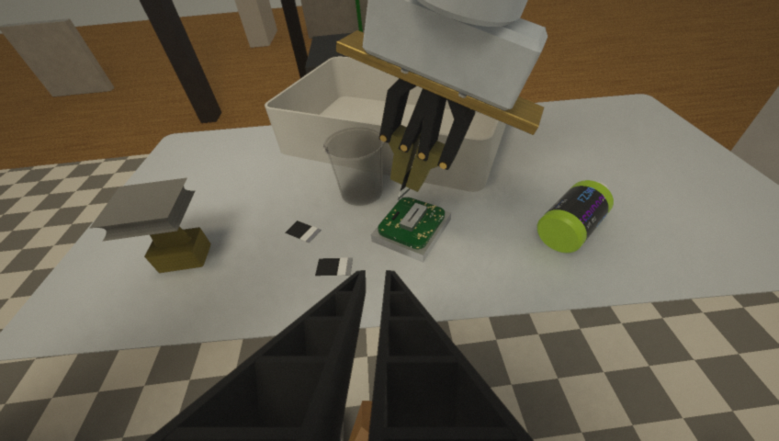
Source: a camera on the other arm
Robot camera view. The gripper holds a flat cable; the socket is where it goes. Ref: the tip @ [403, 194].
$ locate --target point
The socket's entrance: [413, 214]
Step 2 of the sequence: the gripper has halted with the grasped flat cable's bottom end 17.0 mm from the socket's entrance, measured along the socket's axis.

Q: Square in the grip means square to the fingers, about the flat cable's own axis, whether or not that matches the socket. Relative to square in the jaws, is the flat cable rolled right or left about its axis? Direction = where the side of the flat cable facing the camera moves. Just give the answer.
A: left
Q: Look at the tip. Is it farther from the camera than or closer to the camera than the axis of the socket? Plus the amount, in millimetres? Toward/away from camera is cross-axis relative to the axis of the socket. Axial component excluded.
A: farther, 5 mm
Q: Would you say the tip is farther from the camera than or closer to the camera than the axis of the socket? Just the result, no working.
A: farther
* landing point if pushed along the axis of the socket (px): [404, 211]
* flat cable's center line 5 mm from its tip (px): [404, 190]
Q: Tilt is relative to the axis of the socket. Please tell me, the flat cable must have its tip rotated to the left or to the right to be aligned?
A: To the right.
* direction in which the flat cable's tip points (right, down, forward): [-0.20, 0.63, 0.75]
